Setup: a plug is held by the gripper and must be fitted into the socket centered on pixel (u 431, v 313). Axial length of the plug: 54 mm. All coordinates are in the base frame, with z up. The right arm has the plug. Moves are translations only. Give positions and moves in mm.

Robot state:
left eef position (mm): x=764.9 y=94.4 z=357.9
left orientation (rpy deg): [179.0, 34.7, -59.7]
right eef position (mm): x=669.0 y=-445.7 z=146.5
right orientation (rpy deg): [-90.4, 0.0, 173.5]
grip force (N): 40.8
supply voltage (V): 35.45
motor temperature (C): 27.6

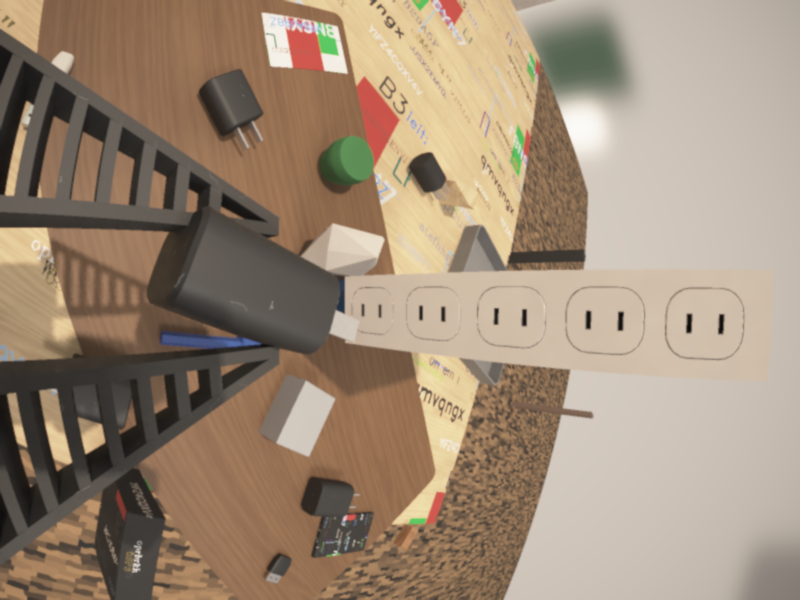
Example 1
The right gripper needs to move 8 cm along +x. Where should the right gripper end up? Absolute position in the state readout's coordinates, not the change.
x=749.0 y=-445.7 z=146.5
